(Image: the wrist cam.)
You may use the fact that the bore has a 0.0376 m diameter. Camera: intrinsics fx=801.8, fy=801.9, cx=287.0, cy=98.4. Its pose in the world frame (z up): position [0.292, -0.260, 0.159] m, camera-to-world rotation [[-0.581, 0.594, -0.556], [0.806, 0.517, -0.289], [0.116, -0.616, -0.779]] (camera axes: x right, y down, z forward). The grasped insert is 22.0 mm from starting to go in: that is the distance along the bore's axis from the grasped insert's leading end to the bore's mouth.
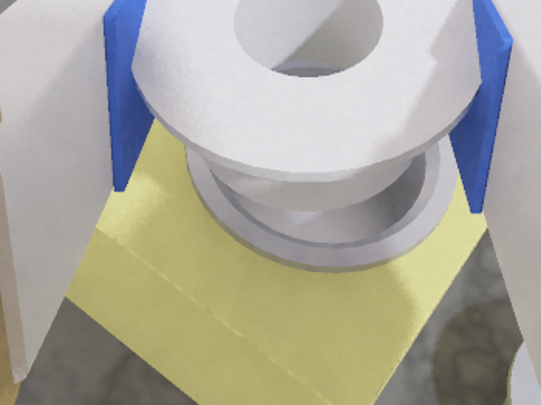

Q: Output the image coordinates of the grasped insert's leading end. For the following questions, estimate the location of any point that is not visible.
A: [307, 109]

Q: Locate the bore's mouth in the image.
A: [323, 141]

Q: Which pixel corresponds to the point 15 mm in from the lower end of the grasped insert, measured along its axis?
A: [308, 39]

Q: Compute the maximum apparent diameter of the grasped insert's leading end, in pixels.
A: 234 px

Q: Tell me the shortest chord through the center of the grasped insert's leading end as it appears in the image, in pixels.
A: 187 px

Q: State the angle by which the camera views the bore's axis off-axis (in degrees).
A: 36°

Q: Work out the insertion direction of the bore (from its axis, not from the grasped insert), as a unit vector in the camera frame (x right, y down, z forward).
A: [-0.12, 0.62, 0.78]

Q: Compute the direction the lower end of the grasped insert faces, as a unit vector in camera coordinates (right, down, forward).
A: [0.02, 0.61, 0.79]

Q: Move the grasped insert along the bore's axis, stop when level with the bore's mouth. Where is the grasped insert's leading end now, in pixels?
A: [289, 189]

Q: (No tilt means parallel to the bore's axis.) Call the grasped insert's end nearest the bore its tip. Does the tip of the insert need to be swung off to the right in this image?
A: No.

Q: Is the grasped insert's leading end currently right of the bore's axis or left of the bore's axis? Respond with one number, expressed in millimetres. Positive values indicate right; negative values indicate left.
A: -3.6

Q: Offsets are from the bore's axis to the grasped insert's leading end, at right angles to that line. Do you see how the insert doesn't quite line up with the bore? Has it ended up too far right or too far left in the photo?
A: It's ended up too far left.

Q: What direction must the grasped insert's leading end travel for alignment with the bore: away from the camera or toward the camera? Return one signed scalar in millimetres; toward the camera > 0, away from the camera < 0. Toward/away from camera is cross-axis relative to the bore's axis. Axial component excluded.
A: -11.3

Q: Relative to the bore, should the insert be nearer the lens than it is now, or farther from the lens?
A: Farther

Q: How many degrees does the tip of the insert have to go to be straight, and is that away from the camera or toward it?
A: 2°, toward the camera

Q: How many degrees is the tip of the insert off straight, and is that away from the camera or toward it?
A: 2°, away from the camera

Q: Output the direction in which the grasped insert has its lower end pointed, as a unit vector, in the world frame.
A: [-0.08, 0.10, -0.99]

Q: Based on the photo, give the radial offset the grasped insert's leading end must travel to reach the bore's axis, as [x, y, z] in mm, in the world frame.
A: [-11.8, -1.2, 0.0]

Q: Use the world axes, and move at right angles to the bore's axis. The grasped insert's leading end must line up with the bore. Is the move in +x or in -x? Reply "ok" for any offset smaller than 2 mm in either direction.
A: -x

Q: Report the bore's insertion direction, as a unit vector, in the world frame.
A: [0.00, 0.00, -1.00]

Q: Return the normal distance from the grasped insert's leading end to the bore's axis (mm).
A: 11.9 mm
